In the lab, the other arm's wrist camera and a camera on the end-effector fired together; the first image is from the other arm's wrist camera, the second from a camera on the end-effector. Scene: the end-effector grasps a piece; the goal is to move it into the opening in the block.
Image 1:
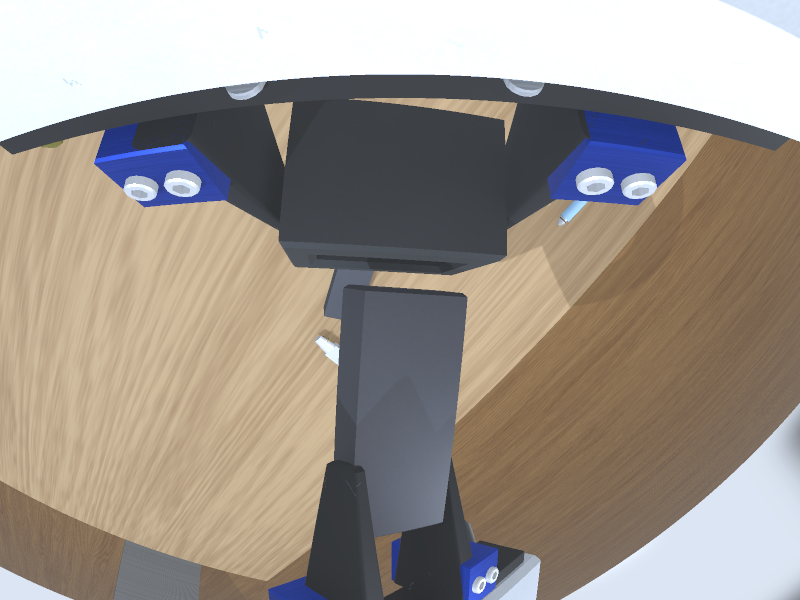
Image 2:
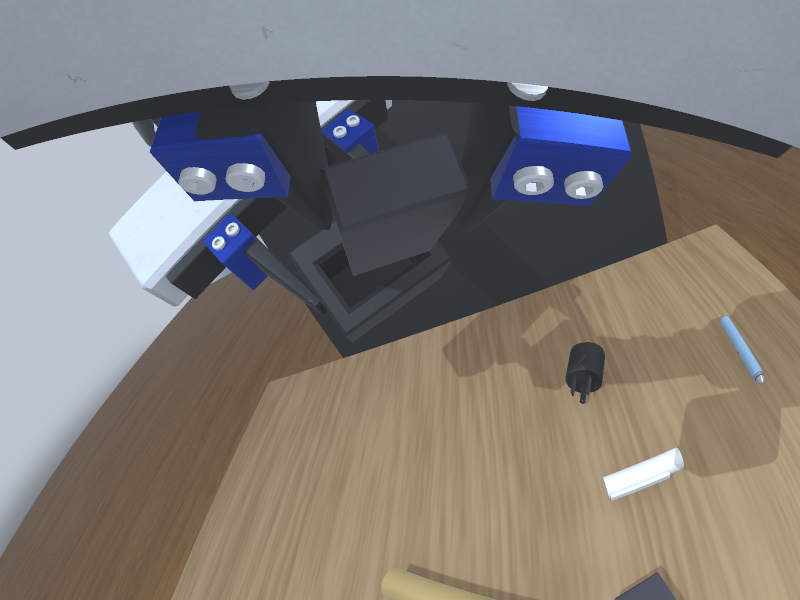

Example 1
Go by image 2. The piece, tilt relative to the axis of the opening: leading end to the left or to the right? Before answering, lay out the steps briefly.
Leading end at (385, 244)
50 mm back along its center line: (392, 203)
If it were straight, that would be at (385, 187)
The difference has a component of 5.6 px to the right
At about 4.06 px/mm, that's 5.6 / 4.06 = 1.4 mm
Its tail end leans asin(1.4 / 50) = 2° that way, so its leading end points to the left
Answer: left

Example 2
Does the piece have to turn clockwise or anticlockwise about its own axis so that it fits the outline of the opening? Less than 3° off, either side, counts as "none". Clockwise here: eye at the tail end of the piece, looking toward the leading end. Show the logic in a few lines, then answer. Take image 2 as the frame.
Across its leading end, its midline runs from (349, 256) to (420, 233)
Matched to the opening, that would run from (354, 266) to (414, 223)
So it's rolled about 18° clockwise
Answer: anticlockwise

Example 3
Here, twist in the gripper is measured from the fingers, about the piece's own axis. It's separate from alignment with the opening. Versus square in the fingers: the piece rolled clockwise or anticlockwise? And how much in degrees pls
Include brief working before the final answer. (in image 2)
Across its leading end, its midline runs from (349, 256) to (420, 233)
Square in the fingers, that would run from (347, 243) to (422, 245)
So it's rolled about 20° anticlockwise
Answer: 20° anticlockwise

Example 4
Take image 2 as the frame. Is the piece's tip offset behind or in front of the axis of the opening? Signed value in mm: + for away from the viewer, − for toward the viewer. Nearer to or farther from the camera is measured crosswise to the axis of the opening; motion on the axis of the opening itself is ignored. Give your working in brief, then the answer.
Image 2: leading end at (385, 244), opening at (371, 258)
Image 1: leading end at (406, 288), opening at (383, 264)
Let g be the gap along the axis, d the offset away from image 2's camera, and s the offset to the right in image 2
s ≈ 5.1 mm
In image 2 it looks 4.5 mm out along the axis: 0.26 g + 0.96 d - 0.06 s = 4.5
In image 1 it looks 5.9 mm out along the axis: 0.99 g - 0.09 d + 0.08 s = 5.9
Solving: g = 5.9 mm, d = 3.4 mm
Answer: +3.4
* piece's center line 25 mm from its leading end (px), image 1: (398, 383)
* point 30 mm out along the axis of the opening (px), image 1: (378, 381)
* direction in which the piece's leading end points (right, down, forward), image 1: [0.08, -1.00, -0.04]
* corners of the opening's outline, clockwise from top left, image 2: (318, 264), (392, 212), (425, 253), (350, 307)
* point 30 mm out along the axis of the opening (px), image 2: (369, 233)
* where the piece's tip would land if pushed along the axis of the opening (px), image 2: (385, 249)
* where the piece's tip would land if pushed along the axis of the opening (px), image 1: (406, 265)
